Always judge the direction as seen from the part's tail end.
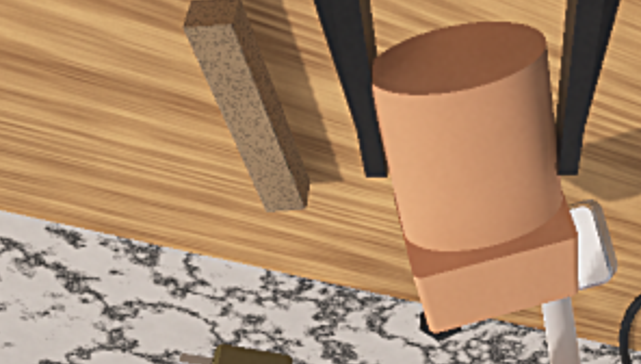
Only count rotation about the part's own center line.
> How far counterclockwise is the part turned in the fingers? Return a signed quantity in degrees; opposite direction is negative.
12
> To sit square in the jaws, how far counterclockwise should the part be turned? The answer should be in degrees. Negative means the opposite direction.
-12
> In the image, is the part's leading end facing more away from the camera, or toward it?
away
